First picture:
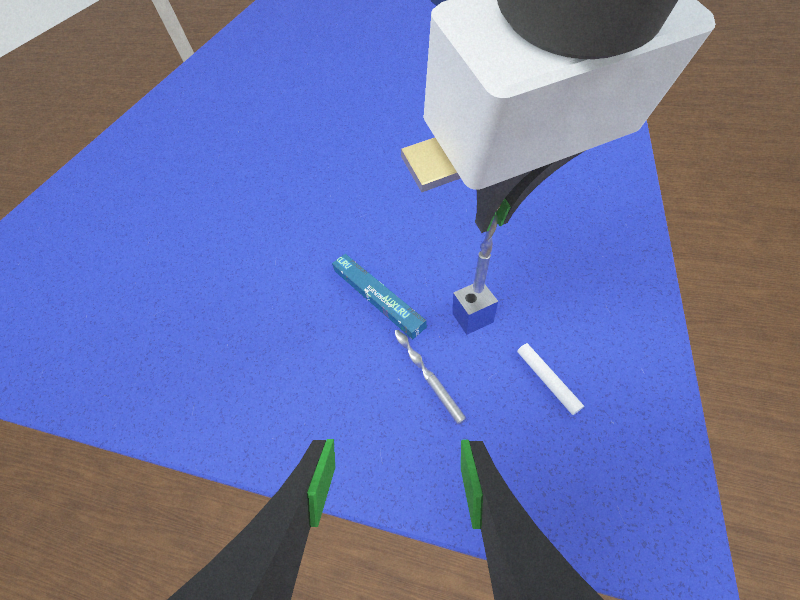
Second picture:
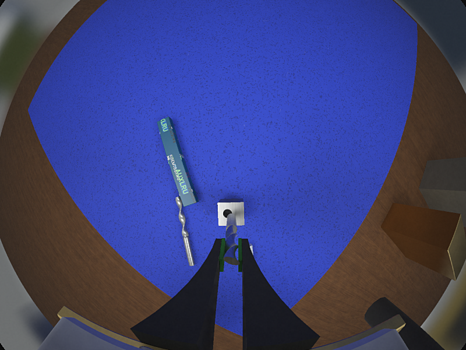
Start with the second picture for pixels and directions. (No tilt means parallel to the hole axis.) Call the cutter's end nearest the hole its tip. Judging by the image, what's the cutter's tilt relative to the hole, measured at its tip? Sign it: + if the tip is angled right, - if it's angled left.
-2°

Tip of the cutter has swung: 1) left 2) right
1

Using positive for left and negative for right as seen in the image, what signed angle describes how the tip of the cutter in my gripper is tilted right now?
2°

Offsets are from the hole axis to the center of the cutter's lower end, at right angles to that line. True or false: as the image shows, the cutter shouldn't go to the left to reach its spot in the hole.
False

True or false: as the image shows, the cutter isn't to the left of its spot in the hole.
True

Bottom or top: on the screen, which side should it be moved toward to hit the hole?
top

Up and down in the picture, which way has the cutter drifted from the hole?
Down
